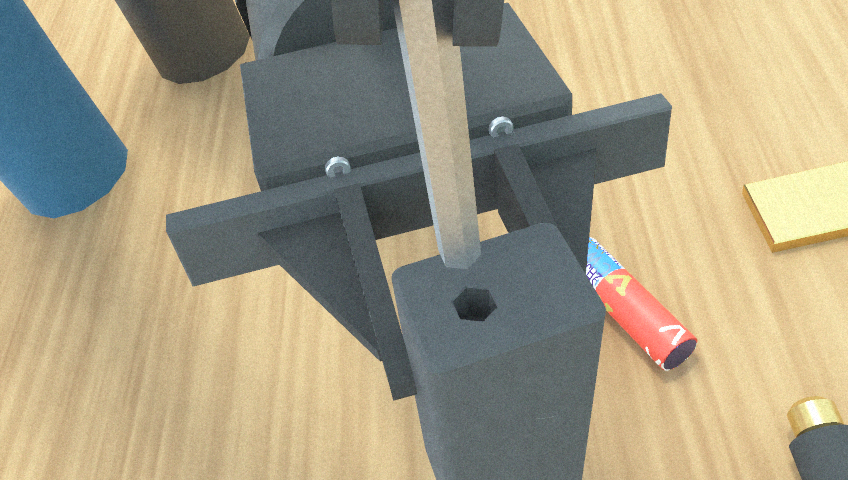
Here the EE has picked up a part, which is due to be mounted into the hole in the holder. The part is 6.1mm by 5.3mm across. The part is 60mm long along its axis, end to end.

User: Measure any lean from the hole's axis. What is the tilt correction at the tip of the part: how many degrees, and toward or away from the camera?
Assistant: 7° toward the camera
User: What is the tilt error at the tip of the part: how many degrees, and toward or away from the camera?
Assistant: 7° away from the camera
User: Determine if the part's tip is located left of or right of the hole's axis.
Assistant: Left
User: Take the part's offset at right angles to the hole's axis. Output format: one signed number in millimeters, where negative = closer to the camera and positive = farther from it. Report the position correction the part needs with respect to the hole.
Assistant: -5.0
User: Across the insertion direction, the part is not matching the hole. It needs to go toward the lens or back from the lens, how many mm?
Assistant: Toward the lens, 5.0 mm.
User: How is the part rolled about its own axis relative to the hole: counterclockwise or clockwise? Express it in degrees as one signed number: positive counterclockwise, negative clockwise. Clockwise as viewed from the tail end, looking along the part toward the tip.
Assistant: 1
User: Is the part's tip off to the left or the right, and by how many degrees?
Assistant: The right, 2°
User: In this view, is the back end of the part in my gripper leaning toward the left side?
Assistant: Yes
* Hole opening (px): [474, 303]
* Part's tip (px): [459, 253]
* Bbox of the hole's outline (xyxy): [453, 286, 496, 320]
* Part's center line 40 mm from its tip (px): [428, 38]
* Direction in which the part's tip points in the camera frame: [0.12, 0.56, 0.82]
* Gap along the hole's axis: 5.3 mm
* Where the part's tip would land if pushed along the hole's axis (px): [461, 276]
